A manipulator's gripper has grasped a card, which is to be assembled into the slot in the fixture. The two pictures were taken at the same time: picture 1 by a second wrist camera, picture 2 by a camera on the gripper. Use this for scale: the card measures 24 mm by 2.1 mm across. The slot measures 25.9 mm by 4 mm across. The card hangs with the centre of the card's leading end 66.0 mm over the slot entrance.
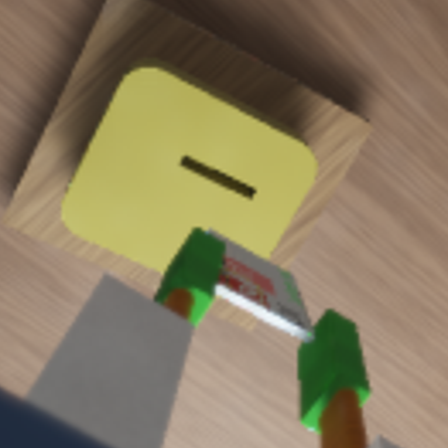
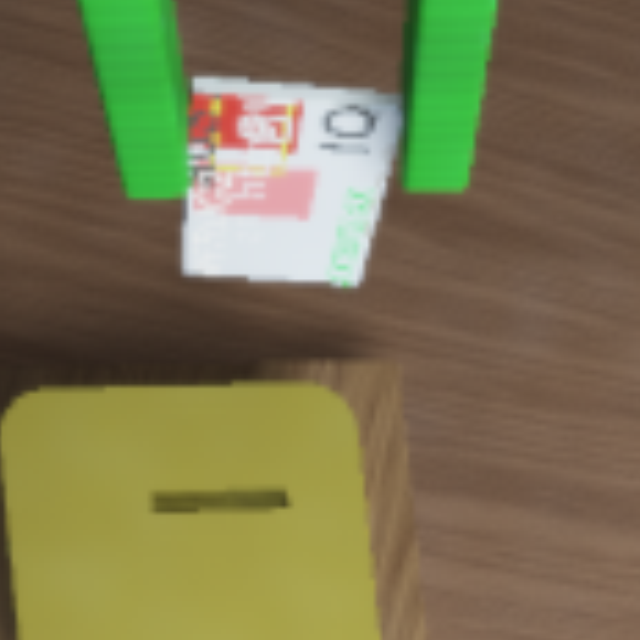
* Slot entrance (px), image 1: [218, 177]
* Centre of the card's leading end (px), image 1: [250, 255]
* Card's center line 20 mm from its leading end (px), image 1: [259, 289]
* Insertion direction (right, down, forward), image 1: [-0.14, -0.36, 0.92]
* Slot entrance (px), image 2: [220, 500]
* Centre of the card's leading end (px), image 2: [271, 272]
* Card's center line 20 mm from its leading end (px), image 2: [287, 169]
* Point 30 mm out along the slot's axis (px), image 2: [231, 419]
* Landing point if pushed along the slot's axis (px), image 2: [236, 490]
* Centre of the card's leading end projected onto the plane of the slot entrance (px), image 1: [230, 177]

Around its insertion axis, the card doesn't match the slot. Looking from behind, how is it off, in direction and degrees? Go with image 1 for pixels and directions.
Clockwise by 4°

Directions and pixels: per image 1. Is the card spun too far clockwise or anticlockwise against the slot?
clockwise

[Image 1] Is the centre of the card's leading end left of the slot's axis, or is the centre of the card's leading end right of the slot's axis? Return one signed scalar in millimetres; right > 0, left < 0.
3.6
